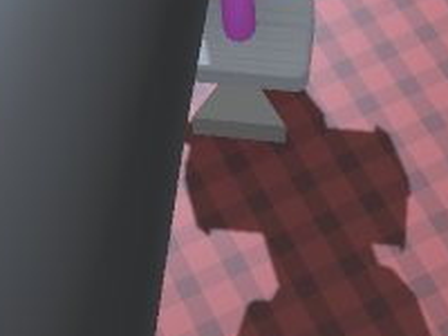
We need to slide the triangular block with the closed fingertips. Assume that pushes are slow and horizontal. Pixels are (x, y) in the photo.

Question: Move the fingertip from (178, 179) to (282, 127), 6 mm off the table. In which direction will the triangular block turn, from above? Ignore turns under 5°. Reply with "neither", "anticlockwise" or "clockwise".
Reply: anticlockwise
